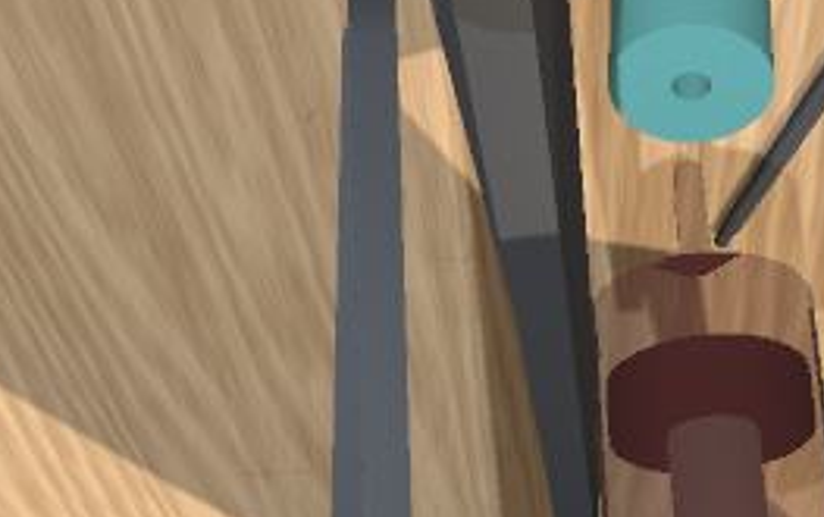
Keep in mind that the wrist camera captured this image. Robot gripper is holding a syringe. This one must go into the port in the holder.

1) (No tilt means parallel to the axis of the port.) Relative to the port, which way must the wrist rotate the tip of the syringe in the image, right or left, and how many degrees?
Right, 3.7 degrees
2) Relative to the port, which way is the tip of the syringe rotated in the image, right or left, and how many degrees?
Left, 3.7 degrees
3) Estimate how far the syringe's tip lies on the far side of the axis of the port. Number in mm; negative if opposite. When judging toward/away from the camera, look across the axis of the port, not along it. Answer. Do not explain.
10.9
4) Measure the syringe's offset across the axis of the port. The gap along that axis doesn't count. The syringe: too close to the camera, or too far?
Too far
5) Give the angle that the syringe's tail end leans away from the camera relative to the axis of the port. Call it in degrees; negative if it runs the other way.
6.5
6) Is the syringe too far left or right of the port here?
left
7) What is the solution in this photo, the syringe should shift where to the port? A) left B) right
B
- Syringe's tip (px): [687, 167]
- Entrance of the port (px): [691, 86]
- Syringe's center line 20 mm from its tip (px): [702, 328]
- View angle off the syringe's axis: 56.2°
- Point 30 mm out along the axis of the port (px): [696, 325]
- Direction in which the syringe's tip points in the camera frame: [-0.07, -0.92, 0.38]
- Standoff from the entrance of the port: 1.6 mm
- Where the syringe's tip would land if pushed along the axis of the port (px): [686, 156]
